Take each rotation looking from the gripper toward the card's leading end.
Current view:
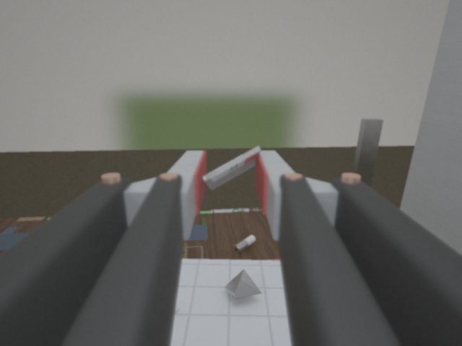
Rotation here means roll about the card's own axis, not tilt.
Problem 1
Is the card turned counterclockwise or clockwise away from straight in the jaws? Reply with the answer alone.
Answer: Counterclockwise
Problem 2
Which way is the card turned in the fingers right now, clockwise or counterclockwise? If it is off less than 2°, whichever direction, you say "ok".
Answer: Counterclockwise
